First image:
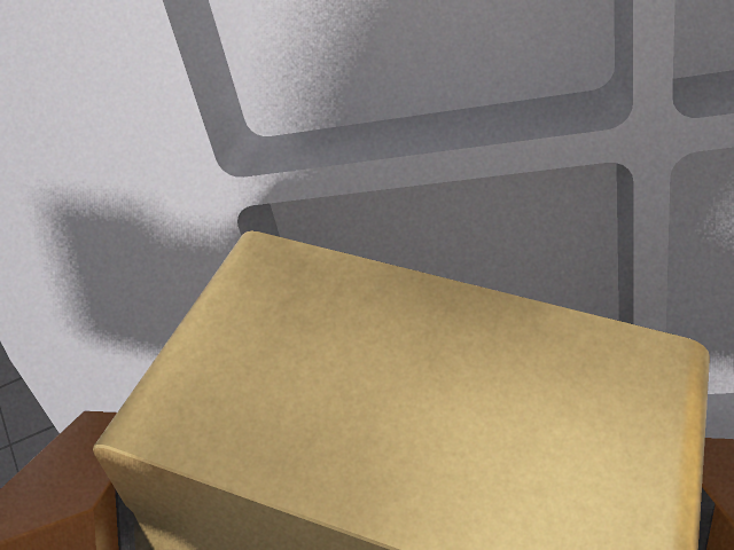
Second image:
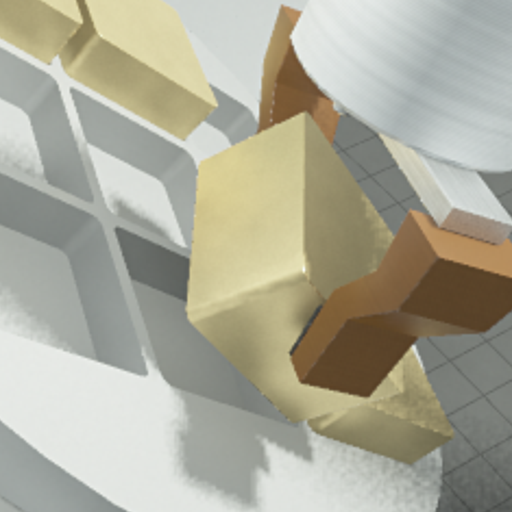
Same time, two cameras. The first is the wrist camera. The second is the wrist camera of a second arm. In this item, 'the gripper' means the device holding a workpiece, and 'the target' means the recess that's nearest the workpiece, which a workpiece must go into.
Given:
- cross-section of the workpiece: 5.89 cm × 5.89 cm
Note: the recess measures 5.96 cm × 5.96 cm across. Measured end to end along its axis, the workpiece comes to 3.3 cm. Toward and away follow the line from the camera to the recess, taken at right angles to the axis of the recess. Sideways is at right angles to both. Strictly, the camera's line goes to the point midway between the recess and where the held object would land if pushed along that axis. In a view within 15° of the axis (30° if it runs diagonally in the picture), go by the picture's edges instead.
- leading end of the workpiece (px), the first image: [444, 412]
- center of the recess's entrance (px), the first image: [448, 343]
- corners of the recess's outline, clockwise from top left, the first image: [231, 207], [633, 159], [634, 459], [319, 470]
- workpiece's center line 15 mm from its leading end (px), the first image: [413, 501]
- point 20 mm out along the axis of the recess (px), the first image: [442, 429]
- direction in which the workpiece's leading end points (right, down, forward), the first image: [0.35, -0.69, 0.63]
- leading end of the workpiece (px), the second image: [247, 293]
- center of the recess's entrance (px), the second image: [208, 327]
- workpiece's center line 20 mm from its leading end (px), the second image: [310, 270]
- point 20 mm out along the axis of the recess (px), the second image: [256, 287]
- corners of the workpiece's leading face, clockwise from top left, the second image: [198, 157], [297, 275], [295, 427], [185, 317]
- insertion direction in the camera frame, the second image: [-0.63, 0.52, 0.58]
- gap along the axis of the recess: 17 mm
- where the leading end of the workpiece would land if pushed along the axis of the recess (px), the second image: [208, 327]
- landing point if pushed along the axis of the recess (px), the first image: [448, 343]
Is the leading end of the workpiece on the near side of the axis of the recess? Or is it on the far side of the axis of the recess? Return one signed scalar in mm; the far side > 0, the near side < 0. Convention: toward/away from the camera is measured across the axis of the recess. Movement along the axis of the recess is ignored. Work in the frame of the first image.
0
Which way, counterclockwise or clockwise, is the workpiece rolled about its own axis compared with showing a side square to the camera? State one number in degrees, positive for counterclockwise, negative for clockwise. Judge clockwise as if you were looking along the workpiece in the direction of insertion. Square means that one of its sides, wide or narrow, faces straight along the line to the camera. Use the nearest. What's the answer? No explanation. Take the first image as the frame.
7
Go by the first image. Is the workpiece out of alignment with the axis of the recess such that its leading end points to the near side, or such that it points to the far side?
near side
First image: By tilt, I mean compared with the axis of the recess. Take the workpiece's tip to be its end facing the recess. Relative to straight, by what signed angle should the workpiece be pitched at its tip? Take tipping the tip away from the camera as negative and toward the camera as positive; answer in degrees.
-13°
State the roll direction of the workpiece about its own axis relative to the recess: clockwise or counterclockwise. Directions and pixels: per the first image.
clockwise
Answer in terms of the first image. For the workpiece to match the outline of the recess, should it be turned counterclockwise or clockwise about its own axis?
counterclockwise
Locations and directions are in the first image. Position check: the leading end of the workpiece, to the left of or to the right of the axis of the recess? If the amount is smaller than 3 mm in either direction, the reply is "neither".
neither
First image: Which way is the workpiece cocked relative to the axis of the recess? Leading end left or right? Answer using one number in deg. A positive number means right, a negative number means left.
13
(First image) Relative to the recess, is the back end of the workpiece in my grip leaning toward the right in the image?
No
